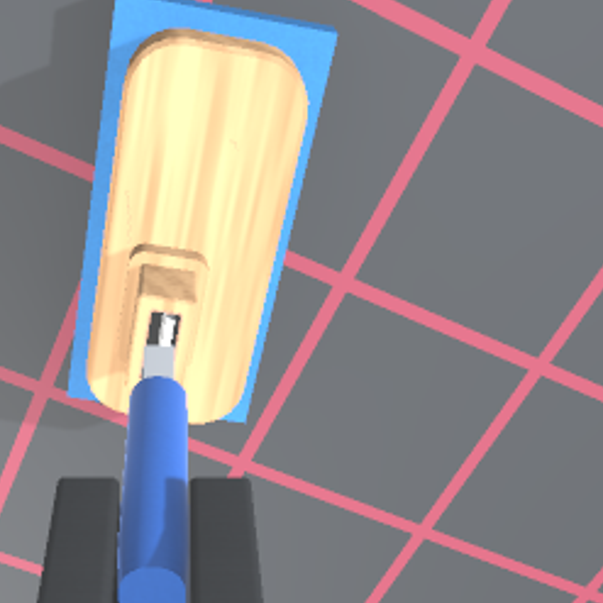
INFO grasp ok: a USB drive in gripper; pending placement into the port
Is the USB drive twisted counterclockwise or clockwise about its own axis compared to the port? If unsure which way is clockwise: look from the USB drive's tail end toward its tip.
counterclockwise

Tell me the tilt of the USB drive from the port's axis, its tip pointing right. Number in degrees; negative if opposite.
0.0

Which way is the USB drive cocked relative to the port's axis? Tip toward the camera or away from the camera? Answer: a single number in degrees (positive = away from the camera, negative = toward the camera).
-0.2

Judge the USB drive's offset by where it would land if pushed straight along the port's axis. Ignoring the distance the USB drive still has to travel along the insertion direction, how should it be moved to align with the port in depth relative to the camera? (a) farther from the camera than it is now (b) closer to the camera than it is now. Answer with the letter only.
a

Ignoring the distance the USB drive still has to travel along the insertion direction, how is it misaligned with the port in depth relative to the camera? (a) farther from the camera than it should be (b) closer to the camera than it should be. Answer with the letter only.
b

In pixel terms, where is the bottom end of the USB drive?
(159,380)

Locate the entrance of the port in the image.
(160,347)

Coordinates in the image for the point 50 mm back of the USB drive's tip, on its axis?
(153,593)

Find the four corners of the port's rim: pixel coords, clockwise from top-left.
(151,310), (181,315), (168,383), (140,378)

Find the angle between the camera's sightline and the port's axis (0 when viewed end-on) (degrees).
26.2 degrees

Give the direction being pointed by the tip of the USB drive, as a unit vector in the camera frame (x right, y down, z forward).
[0.00, -0.59, 0.81]

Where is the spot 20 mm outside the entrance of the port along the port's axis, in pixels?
(158,409)

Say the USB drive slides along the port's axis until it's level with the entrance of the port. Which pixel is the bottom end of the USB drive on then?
(161,341)

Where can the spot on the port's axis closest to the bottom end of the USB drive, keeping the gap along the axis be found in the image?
(159,387)

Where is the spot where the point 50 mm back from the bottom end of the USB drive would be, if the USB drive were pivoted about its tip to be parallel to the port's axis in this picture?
(153,592)
